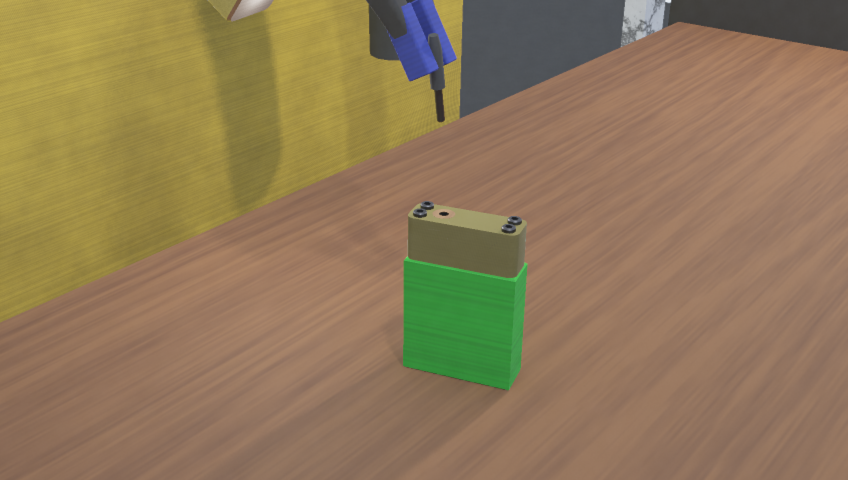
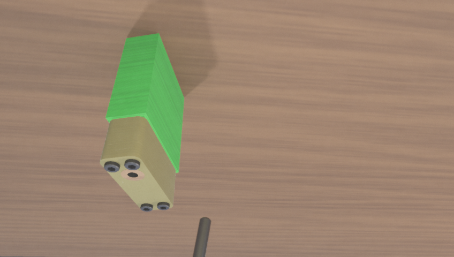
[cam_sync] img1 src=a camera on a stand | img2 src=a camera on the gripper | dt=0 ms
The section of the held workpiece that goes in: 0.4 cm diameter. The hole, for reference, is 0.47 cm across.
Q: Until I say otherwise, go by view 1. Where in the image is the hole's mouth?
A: [443, 213]
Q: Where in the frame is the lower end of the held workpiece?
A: [441, 121]
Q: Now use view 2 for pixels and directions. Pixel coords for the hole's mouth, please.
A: [132, 174]
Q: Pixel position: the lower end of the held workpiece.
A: [205, 218]
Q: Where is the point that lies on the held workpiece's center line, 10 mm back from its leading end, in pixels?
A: [200, 247]
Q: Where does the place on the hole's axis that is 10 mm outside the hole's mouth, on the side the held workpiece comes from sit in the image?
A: [129, 195]
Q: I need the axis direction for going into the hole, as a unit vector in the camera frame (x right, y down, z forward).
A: [-0.02, -0.79, 0.61]
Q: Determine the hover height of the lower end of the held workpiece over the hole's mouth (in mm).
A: 31 mm
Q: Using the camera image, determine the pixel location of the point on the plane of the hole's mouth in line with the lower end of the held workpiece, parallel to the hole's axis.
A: [207, 145]
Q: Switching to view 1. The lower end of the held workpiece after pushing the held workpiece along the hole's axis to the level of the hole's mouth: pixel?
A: [439, 179]
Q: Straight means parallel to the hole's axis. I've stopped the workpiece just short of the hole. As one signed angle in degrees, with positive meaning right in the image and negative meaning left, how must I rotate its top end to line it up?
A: 6°
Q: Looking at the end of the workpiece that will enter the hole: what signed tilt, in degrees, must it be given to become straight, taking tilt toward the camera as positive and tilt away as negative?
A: 7°
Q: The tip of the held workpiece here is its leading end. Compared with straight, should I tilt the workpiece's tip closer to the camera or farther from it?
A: Closer to the camera.
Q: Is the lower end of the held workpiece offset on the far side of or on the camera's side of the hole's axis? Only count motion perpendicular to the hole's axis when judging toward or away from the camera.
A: far side
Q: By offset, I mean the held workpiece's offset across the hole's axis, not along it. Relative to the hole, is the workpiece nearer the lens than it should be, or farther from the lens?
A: Farther
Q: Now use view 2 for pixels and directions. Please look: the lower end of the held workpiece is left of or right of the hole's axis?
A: right
